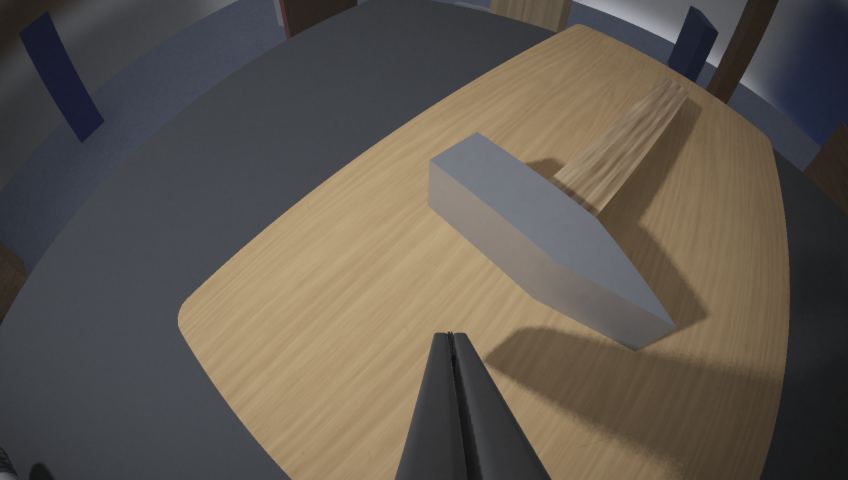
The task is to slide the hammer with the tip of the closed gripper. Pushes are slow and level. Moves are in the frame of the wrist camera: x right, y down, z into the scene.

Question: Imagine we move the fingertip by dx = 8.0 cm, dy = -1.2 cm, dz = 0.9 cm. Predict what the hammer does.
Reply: It slides, and turns counterclockwise by about 15° (seen from above).

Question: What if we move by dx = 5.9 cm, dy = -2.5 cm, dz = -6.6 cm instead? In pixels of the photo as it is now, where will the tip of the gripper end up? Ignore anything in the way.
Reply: (752, 300)

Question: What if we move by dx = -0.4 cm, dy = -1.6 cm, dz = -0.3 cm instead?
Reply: (437, 303)
